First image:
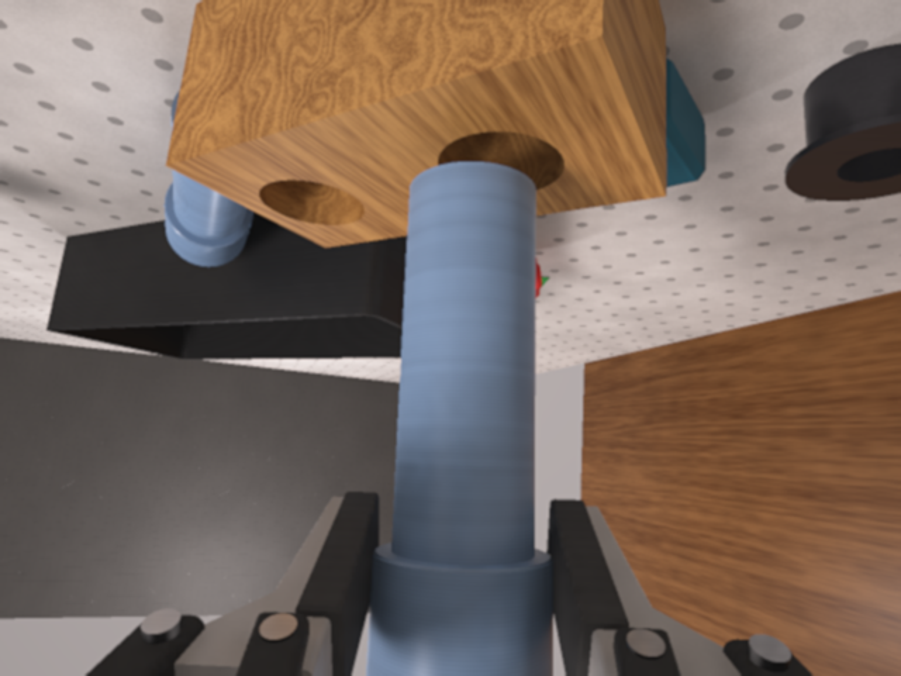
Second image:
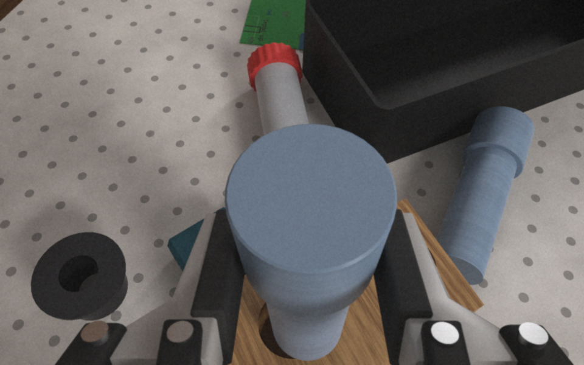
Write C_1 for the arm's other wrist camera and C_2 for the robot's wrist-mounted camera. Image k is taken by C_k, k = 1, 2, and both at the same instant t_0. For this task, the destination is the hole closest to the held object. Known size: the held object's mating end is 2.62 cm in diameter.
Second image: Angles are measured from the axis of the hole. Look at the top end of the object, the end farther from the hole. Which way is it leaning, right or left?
Left
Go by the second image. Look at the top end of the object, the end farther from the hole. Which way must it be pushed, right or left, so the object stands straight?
Right
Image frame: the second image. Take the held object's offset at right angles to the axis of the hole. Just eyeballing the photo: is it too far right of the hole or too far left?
It's too far right.
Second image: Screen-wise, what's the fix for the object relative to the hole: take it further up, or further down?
Take it further up on the screen.
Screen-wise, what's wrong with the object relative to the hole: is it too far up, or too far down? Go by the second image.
It's too far down on the screen.
